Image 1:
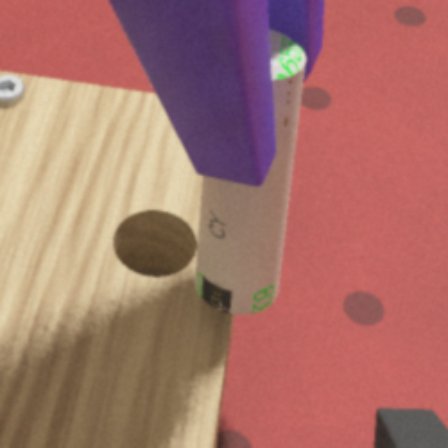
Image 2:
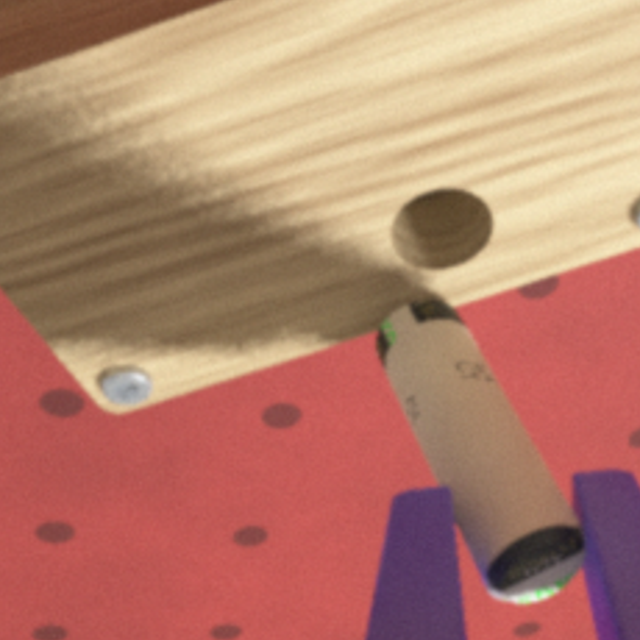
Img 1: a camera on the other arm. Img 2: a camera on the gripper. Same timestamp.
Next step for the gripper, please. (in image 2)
Tilt the held pin's back end 10.8° left and 2.1° farther from the camera, pivoting on its tip. Move the held pin 0.62 cm right and 1.42 cm closer to the camera. Then push it straight in.
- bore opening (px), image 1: [154, 242]
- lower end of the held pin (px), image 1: [235, 291]
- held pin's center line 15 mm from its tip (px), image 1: [243, 210]
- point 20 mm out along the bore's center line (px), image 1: [157, 153]
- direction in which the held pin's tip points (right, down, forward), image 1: [-0.01, 0.89, 0.45]
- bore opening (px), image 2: [442, 230]
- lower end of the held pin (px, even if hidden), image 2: [416, 330]
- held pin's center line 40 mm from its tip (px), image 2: [535, 560]
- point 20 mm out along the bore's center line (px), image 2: [471, 343]
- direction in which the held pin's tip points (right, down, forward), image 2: [-0.36, -0.64, 0.68]
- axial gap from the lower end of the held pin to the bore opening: 0.20 cm
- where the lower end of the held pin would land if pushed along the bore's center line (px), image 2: [413, 320]
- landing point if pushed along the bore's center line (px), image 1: [234, 299]
